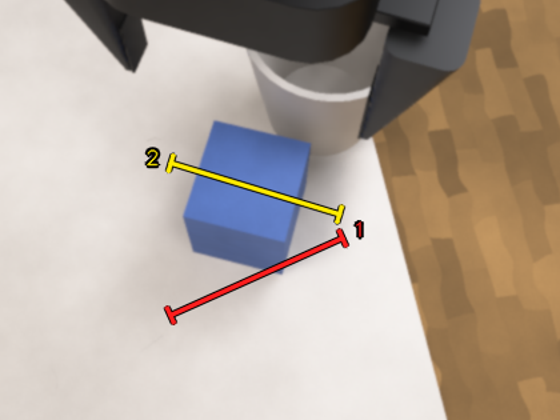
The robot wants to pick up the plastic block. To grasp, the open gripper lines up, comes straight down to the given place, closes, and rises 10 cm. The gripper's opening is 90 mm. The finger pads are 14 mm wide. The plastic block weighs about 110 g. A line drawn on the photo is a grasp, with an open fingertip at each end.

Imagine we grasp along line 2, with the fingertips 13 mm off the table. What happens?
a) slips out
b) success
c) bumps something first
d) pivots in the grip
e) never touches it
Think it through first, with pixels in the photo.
Open fingertips: (170, 163) and (339, 214)
Way in: clear.
The fingers overlap it by 41 mm from their tips.
Width at the pads: 47 mm
Once gripped, the pads press on it head-on.
Weight: about 110 g
Center of mass: (249, 200), 12 mm horizontally from the middle of where it's gripped
The pads can hold that.
Answer: b
